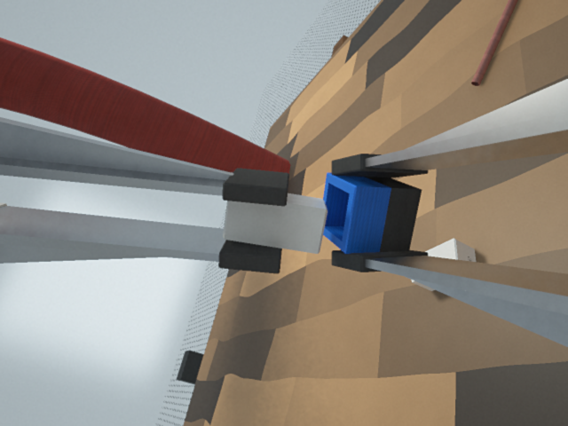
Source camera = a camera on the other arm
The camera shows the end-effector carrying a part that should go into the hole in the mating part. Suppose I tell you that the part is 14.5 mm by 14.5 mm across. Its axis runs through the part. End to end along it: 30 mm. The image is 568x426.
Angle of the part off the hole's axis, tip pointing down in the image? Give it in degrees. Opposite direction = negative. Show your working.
Tip at [322, 225]
30 mm back along its center line: [230, 211]
If it were straight, that would be at [230, 224]
The difference has a component of 13.3 px up in the image
At about 3.23 px/mm, that's 13.3 / 3.23 = 4.1 mm
Its tail end leans asin(4.1 / 30) = 8° that way, so its tip points down in the image
=> 8

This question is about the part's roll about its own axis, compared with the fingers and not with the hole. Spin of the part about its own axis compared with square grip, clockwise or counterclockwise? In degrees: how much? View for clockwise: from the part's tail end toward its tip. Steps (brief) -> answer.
Across its tip, its midline runs from [318, 244] to [326, 205]
Square in the fingers, that would run from [318, 244] to [326, 206]
So it's rolled about 1° counterclockwise
=> Counterclockwise, 1°

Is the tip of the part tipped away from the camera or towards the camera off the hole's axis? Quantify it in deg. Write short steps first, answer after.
If it were straight, the part would be seen about 65° from end-on
It's seen about 84° from end-on
Its tail end leans 84 - 65 = 19° away from the camera, so its tip points towards the camera
=> Towards, 19°

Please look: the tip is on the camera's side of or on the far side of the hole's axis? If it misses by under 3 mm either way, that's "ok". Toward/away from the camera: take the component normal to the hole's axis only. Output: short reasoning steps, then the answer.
Tip at [322, 225], hole at [335, 210]
Gap along the axis ≈ 5.4 mm
Pushed straight in, it lands at [337, 225]
Its miss has a component of 2.7 px towards the camera
Scale that way ≈ 1.38 px/mm
Offset = 2.7 / 1.38 = 2.0 mm
=> ok

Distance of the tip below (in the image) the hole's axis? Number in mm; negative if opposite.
4.9

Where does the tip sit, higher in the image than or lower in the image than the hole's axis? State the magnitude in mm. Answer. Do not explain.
Lower, 4.9 mm

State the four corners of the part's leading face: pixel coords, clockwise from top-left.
[324, 201], [327, 210], [319, 251], [317, 238]

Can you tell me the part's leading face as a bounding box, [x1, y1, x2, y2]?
[317, 201, 327, 251]

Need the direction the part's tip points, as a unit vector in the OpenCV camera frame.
[0.99, 0.16, 0.01]

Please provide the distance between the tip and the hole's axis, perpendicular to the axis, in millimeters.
5.2 mm
